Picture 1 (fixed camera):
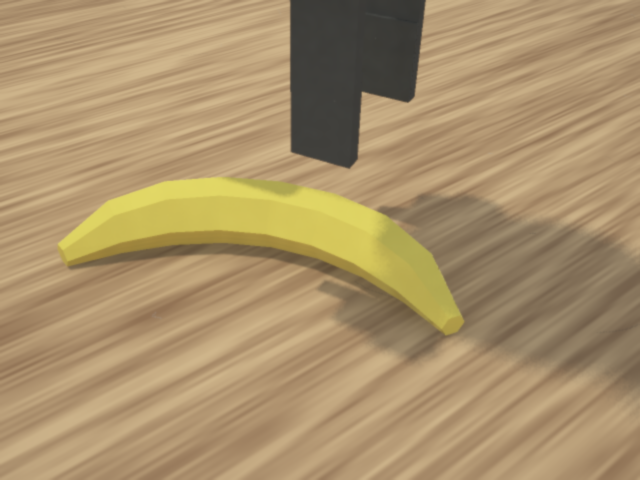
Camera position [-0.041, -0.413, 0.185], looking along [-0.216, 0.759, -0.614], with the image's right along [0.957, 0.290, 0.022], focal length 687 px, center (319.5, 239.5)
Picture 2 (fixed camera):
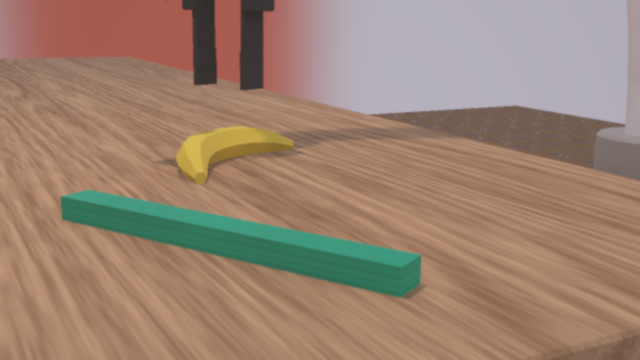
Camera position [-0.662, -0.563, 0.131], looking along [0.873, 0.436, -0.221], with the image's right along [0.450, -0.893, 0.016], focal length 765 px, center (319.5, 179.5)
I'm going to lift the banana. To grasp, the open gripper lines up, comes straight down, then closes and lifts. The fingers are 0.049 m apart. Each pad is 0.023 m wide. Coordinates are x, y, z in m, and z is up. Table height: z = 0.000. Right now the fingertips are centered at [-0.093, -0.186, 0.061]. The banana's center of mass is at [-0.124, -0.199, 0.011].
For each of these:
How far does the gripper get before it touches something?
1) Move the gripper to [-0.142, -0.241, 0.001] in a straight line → About 0.058 m
